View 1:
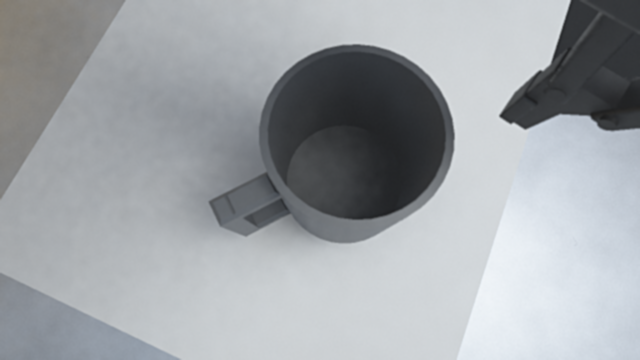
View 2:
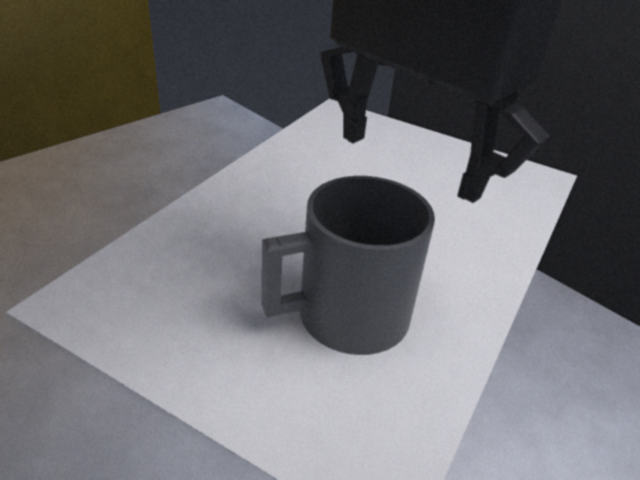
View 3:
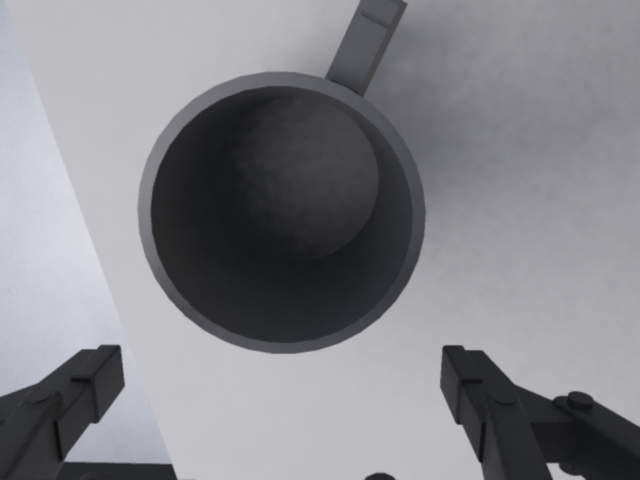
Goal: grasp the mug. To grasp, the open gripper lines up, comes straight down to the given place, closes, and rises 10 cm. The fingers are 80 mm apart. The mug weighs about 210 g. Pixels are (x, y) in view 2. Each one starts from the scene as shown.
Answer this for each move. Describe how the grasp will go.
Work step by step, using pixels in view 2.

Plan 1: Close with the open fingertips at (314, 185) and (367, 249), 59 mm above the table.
Way in: clear.
The fingers overlap it by 29 mm from their tips.
Width at the pads: 3 mm
Once gripped, the pads press on it head-on.
Weight: about 210 g
Center of mass: (352, 273), 37 mm horizontally from the middle of where it's gripped
The pads can hold that.
Answer: It's held firmly, and lifts cleanly.

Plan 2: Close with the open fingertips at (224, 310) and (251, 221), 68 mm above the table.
Way in: clear.
Between the pads: nothing. They close 6 mm to the side of it.
Answer: The fingers miss it, and close on air.

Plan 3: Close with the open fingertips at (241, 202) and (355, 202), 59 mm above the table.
Way in: clear.
Between the pads: nothing. They close 6 mm to the side of it.
Answer: The fingers miss it, and close on air.
